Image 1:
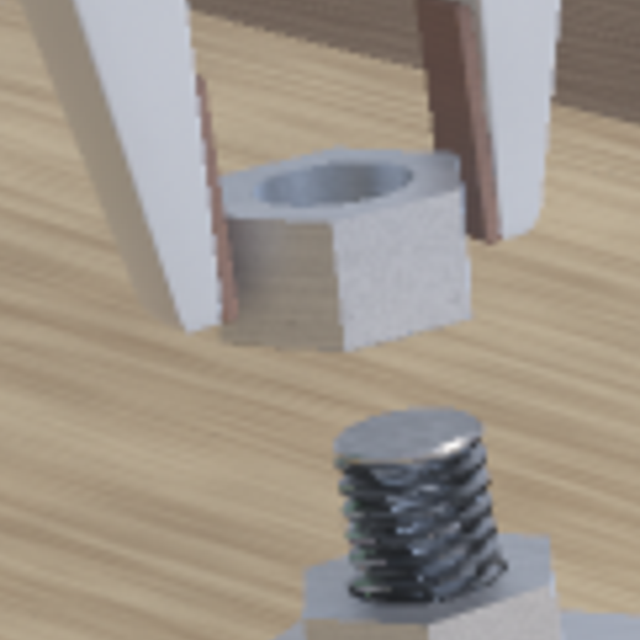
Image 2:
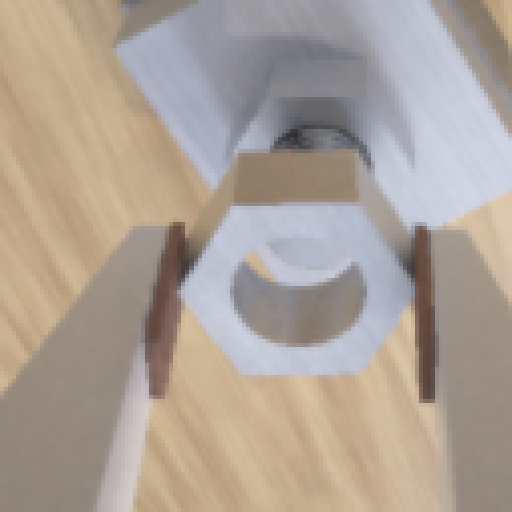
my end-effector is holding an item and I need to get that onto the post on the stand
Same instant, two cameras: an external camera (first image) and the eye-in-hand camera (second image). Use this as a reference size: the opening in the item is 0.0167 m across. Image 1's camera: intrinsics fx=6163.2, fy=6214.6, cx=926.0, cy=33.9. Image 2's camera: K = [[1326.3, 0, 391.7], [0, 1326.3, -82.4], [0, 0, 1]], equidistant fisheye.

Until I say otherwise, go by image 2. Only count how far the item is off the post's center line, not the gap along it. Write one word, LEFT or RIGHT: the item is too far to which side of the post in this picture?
LEFT
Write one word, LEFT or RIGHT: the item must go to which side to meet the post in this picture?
RIGHT
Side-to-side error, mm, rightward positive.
-2 mm
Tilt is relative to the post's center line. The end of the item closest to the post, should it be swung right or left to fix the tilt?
It should be swung right.
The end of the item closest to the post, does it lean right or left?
It leans left.
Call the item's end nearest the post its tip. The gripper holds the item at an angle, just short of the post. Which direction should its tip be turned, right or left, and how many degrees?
Right, 2.1 degrees
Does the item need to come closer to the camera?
No.
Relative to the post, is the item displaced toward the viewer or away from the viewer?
Toward the viewer
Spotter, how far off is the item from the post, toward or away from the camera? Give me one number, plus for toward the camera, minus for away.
+6 mm
